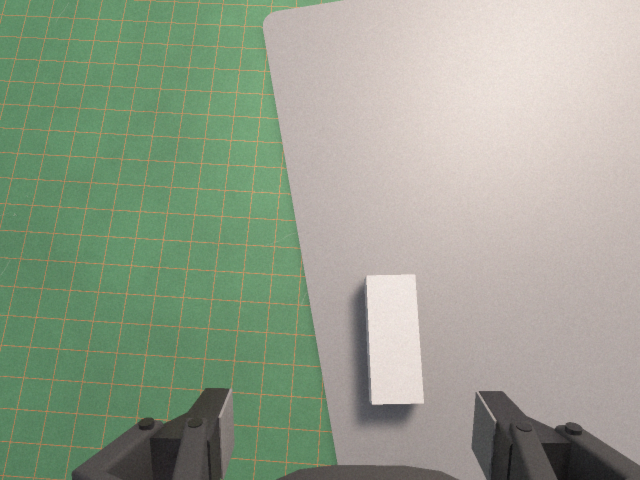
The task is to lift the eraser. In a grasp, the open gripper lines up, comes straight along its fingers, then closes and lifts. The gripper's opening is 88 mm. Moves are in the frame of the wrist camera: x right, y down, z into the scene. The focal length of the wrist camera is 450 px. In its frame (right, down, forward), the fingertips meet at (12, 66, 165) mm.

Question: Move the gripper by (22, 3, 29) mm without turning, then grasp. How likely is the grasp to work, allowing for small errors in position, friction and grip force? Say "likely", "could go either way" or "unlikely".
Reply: could go either way

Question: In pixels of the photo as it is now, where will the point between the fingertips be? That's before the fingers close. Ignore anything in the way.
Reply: (398, 399)
